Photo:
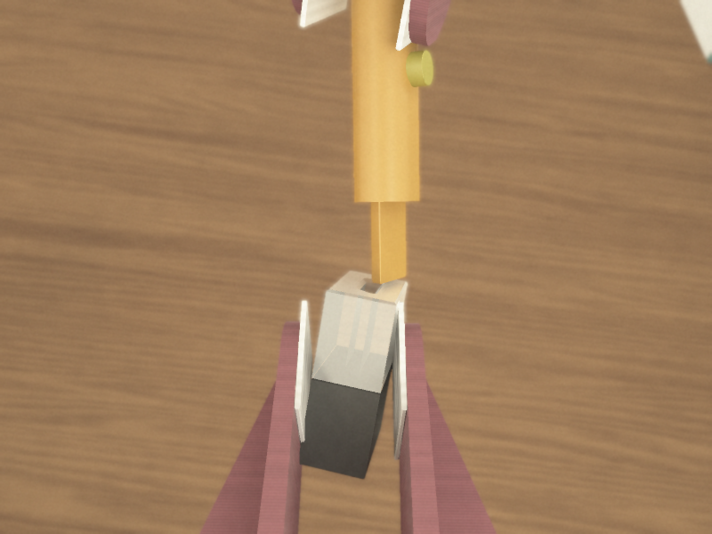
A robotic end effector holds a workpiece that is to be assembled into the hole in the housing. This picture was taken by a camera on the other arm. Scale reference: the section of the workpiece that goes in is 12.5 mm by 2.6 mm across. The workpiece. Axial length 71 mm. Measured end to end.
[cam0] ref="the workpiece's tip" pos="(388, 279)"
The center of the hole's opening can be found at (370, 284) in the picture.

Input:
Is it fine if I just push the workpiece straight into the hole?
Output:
Not yet. Swing the workpiece's tail end 11° to the right and 4° toward the viewer, pivoting on its tip. Twist it 17° anticlockwise, as seen from its tail end. Shift the workpiece 3.0 mm to the left and 4.8 mm toward the viewer. Then push it straight in.
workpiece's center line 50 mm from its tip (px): (384, 5)
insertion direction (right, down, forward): [-0.17, 0.97, 0.16]
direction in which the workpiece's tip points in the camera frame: [0.02, 1.00, 0.09]
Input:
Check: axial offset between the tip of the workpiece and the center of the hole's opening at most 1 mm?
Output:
yes
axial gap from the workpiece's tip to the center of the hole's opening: 0.6 mm
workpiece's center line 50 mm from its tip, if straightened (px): (437, 3)
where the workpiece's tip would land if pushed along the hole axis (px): (387, 282)
